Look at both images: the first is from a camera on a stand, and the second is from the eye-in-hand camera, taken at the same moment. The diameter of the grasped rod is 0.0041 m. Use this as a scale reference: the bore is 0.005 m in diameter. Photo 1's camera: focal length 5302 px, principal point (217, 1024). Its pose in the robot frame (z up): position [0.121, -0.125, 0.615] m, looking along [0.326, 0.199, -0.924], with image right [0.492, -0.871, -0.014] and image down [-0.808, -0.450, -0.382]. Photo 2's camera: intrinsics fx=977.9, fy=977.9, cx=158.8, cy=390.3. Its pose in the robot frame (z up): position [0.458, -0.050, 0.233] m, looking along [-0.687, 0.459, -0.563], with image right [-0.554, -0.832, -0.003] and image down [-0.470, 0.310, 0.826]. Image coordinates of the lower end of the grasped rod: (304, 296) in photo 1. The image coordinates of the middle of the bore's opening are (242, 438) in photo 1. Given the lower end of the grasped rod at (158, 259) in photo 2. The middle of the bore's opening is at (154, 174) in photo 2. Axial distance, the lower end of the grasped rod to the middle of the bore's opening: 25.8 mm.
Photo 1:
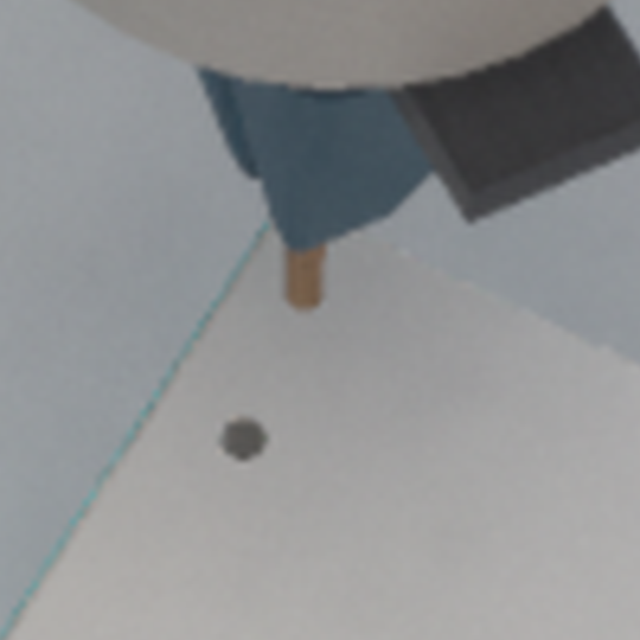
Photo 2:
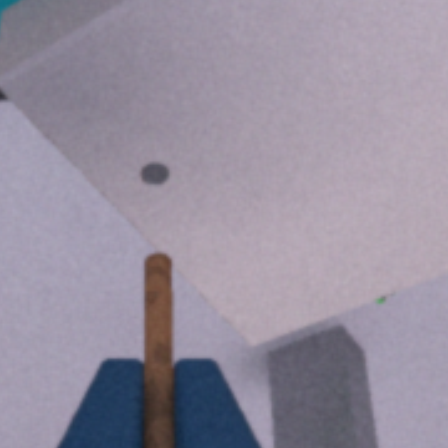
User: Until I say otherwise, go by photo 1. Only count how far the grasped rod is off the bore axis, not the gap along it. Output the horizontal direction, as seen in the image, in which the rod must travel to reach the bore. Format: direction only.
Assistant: left

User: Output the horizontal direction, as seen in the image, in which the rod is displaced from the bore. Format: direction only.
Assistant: right

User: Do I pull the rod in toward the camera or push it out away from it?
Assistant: Pull it in toward the camera, 2.6 mm.

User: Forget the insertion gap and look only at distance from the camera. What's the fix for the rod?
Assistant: Move it toward the camera.
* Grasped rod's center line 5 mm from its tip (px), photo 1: (304, 271)
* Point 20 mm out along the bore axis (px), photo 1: (241, 346)
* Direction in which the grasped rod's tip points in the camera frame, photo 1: [0.01, 0.38, 0.93]
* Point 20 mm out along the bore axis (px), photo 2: (154, 262)
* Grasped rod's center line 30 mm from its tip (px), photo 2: (159, 429)
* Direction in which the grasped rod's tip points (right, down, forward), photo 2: [0.00, -0.83, 0.56]
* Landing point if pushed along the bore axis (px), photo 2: (158, 142)
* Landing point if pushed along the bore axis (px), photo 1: (304, 416)

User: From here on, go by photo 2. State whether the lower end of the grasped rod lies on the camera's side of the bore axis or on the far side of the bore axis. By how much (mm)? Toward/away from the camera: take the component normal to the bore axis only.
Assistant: Camera's side, 7.2 mm

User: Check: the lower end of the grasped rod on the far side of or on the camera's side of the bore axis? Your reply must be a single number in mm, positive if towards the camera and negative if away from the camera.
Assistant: 7.2
